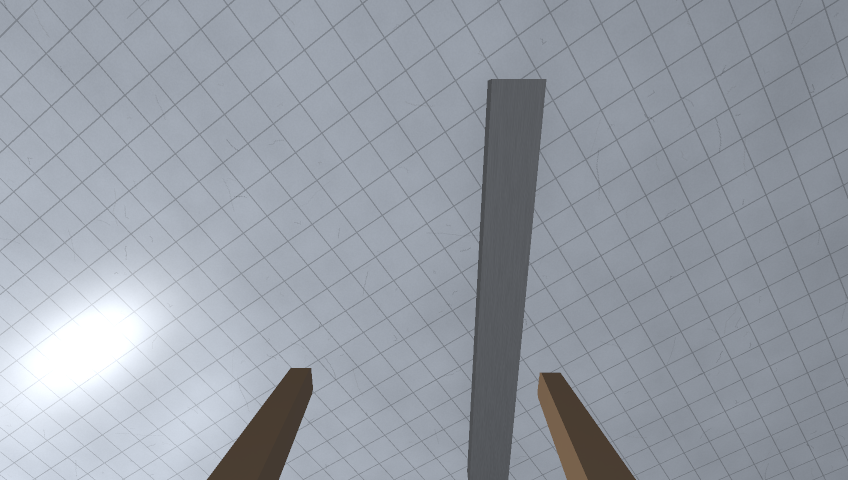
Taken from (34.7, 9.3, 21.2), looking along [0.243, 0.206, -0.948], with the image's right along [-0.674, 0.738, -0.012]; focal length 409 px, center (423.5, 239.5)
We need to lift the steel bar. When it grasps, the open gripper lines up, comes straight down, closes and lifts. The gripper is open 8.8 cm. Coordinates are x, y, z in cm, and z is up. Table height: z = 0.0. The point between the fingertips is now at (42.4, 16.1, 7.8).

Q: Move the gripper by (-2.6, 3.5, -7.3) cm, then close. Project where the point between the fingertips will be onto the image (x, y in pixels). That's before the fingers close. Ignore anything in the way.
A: (503, 303)

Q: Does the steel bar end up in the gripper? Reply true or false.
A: true

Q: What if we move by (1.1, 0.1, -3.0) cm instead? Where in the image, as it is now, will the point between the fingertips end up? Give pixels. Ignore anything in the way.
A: (411, 355)

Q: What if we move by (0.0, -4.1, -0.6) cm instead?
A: (346, 308)

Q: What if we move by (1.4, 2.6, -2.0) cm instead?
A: (446, 404)

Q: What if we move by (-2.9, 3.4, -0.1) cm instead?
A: (539, 381)

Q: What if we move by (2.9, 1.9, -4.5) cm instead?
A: (414, 379)

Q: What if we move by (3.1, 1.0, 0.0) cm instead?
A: (393, 440)

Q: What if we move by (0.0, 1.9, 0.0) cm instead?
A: (461, 408)

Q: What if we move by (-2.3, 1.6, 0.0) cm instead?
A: (495, 367)
